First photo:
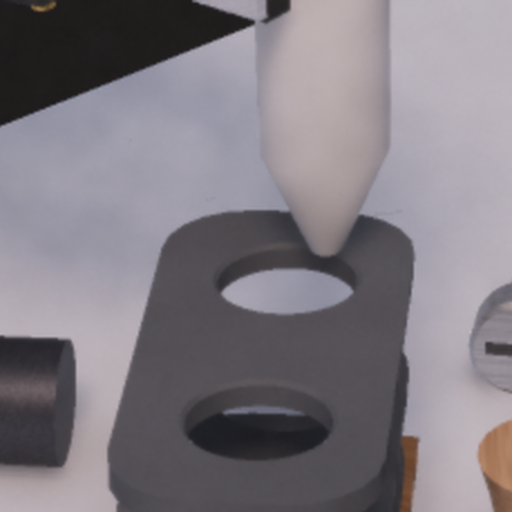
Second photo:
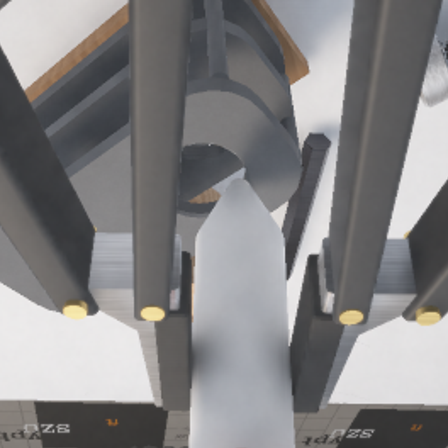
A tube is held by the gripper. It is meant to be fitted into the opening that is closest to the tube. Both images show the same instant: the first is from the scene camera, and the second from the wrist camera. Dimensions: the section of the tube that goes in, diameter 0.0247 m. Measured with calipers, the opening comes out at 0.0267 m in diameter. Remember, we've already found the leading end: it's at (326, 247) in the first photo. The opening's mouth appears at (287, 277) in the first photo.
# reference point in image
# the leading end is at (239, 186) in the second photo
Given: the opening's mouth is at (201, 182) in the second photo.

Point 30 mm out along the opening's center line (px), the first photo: (289, 134)
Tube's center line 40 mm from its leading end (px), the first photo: (323, 60)
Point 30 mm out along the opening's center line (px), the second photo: (205, 260)
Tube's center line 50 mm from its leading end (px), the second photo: (240, 324)
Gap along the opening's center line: 2.0 mm
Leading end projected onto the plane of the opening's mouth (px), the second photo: (238, 181)
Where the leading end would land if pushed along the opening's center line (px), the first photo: (326, 256)
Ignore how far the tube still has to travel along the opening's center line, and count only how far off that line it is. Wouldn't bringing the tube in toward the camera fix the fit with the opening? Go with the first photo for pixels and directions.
Yes
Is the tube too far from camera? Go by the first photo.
Yes
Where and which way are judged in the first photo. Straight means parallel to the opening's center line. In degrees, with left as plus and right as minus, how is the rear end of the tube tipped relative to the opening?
+2°
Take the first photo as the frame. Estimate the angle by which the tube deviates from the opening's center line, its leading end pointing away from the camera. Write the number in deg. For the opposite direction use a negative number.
3
